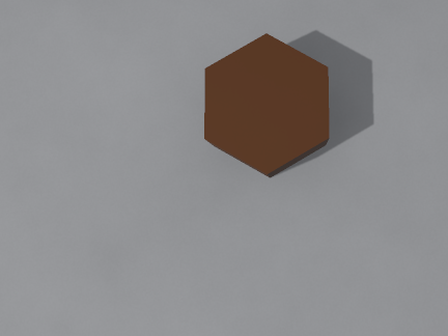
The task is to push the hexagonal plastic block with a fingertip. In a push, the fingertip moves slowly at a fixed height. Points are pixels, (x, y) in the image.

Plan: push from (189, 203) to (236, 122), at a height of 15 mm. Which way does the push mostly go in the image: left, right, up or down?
up

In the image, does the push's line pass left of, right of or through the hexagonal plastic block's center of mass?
Left of it

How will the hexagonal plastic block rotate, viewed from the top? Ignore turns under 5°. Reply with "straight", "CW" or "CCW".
CW
